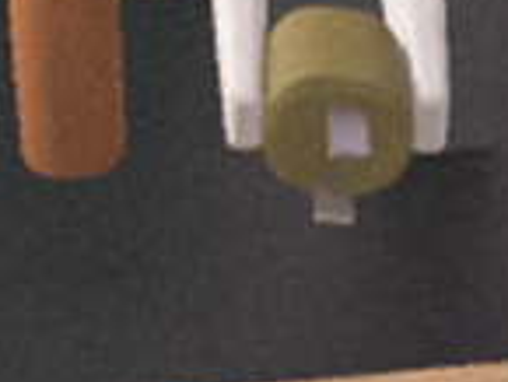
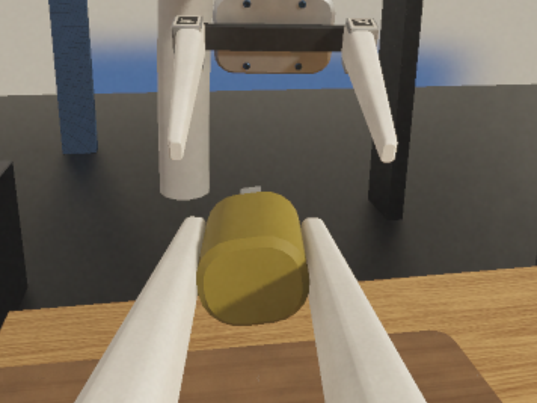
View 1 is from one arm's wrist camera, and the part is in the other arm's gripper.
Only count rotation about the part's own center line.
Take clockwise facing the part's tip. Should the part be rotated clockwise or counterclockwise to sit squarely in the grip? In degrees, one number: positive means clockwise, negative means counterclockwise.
-8.6
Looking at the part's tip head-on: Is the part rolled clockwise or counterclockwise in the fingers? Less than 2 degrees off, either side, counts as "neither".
clockwise
